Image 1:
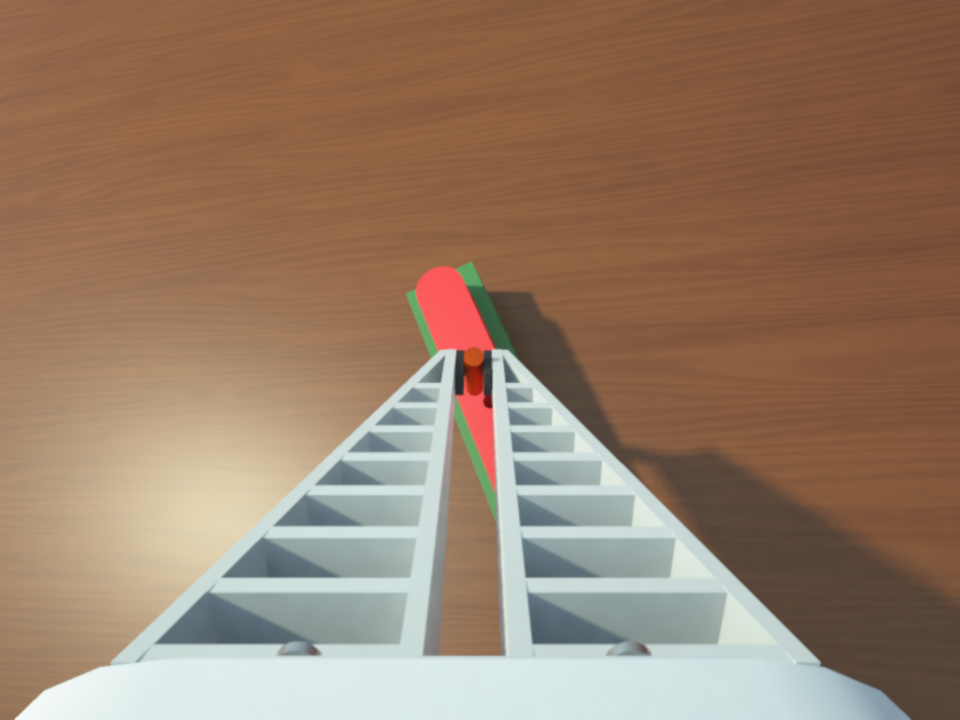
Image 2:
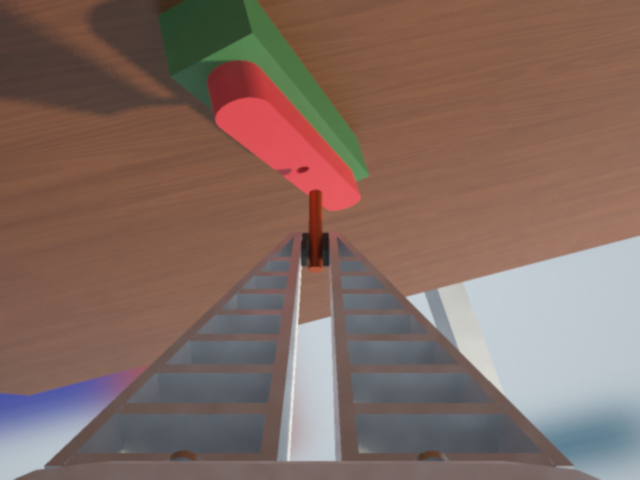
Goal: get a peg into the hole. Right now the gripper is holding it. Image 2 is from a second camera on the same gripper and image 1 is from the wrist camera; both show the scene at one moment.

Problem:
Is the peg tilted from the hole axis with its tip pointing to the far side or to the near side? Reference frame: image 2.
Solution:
far side
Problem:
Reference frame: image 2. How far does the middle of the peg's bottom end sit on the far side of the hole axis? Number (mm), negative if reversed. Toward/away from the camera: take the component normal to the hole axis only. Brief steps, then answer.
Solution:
Image 2: tip at (315,193), hole at (302,169)
Image 1: tip at (474,387), hole at (491,400)
Let g be the gap along the axis, d the offset away from image 2's camera, and s the offset to the right in image 2
s ≈ 2.4 mm
In image 2 it looks 10.0 mm out along the axis: 0.9 g + 0.44 d = 10.0
In image 1 it looks 6.2 mm out along the axis: 0.43 g + 0.81 d + 0.41 s = 6.2
Solving: g = 10.8 mm, d = 0.7 mm
So: 0.7
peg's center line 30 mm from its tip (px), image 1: (473,359)
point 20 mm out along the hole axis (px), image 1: (474,377)
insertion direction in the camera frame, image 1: [0.26, 0.40, 0.88]
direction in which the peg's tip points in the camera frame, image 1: [0.00, 0.29, 0.96]
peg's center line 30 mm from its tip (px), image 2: (315,264)
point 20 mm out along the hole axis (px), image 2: (315,215)
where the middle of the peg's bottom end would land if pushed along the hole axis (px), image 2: (308,169)
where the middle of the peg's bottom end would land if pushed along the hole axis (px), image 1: (483,399)
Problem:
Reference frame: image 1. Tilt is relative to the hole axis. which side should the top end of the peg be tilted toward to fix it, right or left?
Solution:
left
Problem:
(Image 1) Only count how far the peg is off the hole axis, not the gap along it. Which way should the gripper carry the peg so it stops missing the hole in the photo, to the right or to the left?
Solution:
It should carry it to the right.
